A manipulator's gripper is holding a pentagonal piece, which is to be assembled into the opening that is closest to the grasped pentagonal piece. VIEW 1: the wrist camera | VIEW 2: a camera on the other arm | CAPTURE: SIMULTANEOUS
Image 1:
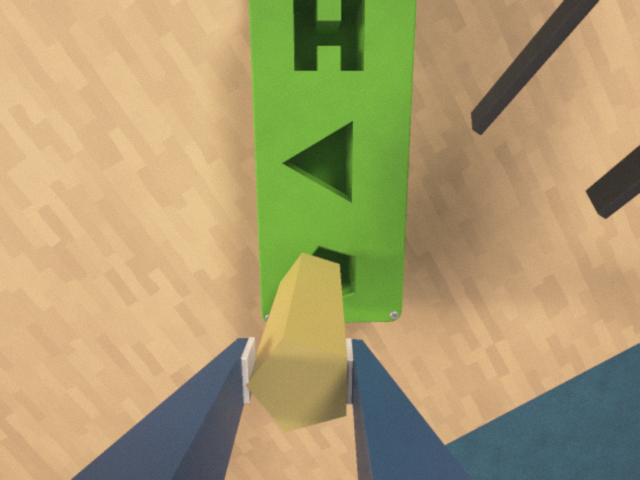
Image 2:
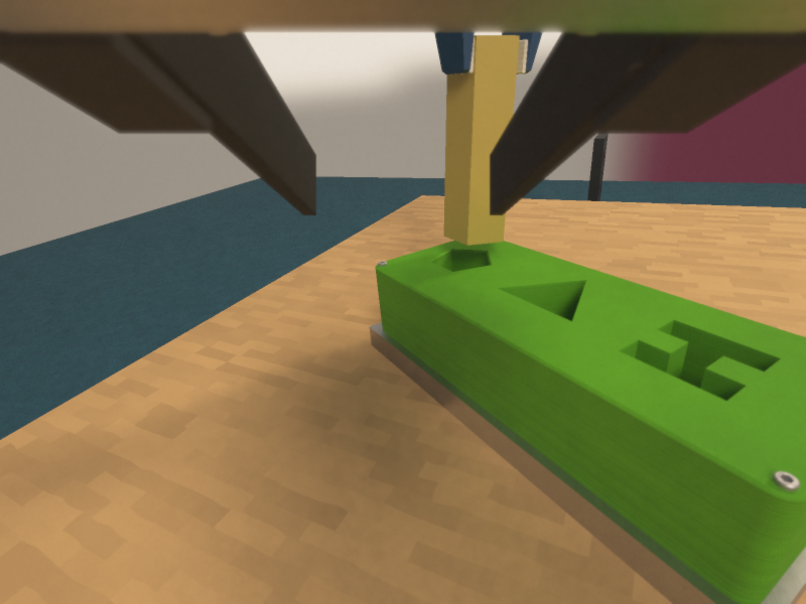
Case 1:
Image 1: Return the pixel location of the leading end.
[312, 282]

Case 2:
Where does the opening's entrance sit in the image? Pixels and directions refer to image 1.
[328, 275]

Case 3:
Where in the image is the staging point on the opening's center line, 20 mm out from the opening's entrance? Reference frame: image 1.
[331, 287]

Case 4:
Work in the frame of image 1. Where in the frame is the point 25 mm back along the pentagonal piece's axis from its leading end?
[311, 298]

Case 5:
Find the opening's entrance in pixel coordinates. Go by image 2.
[462, 258]

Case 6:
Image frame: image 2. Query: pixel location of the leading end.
[475, 236]

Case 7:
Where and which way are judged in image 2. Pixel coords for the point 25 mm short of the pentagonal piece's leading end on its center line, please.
[477, 195]

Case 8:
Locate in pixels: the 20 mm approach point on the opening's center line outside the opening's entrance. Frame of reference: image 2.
[461, 228]

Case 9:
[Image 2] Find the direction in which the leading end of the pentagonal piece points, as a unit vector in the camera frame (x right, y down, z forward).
[0.02, 0.91, 0.42]

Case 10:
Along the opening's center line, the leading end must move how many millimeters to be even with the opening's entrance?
12 mm

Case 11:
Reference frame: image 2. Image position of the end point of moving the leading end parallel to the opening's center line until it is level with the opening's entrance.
[475, 254]

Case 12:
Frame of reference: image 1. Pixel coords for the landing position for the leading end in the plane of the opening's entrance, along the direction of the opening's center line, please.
[312, 275]

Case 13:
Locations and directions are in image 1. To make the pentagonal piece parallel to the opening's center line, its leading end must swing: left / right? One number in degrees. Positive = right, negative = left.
-3.6

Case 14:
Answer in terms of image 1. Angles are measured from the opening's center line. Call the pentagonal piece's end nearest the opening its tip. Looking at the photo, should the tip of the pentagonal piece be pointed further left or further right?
It should be pointed further left.

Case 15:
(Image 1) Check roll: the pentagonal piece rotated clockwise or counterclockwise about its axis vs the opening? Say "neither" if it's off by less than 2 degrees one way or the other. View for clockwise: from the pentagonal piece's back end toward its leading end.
neither

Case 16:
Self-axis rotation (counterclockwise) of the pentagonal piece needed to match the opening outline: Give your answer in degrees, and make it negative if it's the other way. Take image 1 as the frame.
0.2

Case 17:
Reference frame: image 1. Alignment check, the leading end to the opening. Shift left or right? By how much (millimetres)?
right, 10 mm

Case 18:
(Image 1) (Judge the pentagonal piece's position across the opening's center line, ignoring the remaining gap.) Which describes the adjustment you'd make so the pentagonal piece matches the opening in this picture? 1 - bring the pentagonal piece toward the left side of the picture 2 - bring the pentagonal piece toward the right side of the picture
2

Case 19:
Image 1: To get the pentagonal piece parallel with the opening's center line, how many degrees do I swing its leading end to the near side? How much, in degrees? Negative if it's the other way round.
1.1
